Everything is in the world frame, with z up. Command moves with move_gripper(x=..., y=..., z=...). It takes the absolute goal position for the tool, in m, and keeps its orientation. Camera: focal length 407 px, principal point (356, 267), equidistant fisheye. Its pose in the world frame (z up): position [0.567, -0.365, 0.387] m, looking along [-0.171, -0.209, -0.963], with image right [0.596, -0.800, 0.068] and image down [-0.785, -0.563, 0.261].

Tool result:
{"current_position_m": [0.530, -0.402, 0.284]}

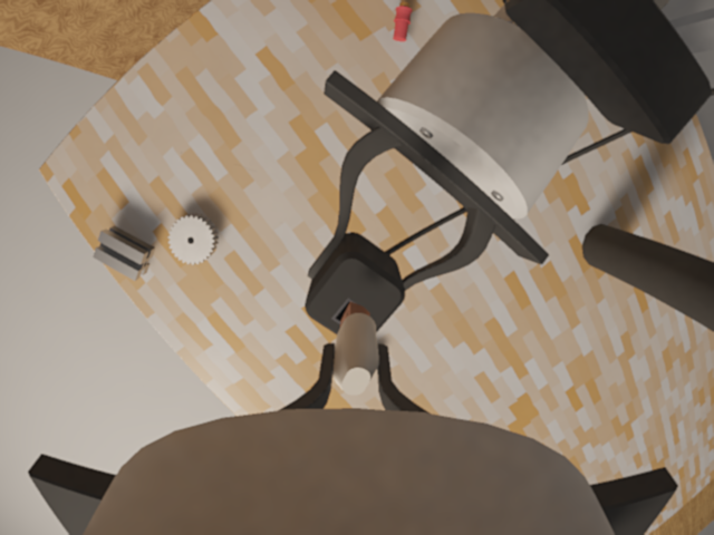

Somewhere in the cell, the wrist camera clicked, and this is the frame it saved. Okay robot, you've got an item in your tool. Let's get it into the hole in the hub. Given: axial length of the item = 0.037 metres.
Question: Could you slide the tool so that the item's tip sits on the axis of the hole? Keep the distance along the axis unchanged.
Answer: move_gripper(x=0.524, y=-0.404, z=0.283)
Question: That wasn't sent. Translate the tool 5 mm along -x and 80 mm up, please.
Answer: move_gripper(x=0.525, y=-0.402, z=0.364)
